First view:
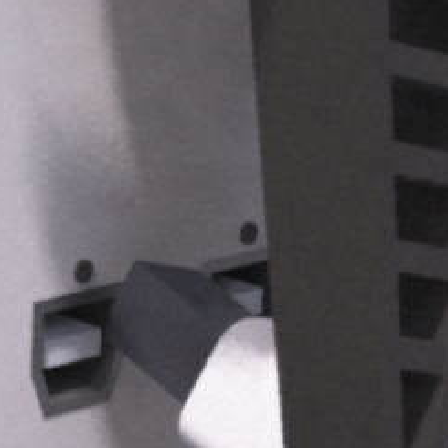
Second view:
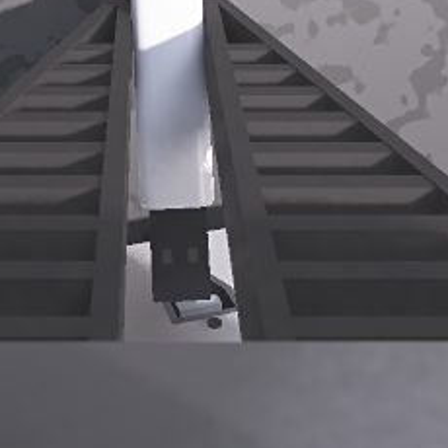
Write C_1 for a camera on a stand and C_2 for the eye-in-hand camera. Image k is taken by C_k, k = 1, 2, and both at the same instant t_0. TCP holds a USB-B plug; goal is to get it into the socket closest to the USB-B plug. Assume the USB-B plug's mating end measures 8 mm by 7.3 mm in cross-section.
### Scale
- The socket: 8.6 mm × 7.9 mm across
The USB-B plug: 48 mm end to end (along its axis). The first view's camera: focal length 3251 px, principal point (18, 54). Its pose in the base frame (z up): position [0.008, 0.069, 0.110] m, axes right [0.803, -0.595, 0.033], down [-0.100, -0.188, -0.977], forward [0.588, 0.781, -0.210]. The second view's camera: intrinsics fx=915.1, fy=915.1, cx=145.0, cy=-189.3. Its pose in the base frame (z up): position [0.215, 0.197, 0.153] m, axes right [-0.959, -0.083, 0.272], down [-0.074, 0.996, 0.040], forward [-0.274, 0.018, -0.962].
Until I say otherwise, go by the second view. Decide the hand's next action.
Swing the USB-B plug's tail end 17.8° nearer to the camera, pivoting on its tip. Roll it 15.9° anticlockwise, as seen from its tail end. Shift the USB-B plug 2 mm to the right and 5 mm further from the camera. Then push it straight in.
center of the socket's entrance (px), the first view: (79, 350)
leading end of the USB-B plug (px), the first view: (145, 301)
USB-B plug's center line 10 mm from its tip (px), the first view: (223, 366)
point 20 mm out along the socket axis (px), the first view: (259, 412)
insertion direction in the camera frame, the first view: [-0.68, -0.18, 0.71]
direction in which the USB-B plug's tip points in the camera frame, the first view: [-0.59, -0.47, 0.65]
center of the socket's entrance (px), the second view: (198, 297)
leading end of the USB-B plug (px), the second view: (181, 294)
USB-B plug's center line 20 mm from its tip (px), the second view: (173, 142)
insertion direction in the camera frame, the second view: [0.03, 1.00, 0.05]
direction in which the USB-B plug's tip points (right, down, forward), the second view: [0.05, 0.96, -0.26]
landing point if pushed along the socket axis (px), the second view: (182, 319)
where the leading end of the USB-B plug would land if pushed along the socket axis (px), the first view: (114, 291)
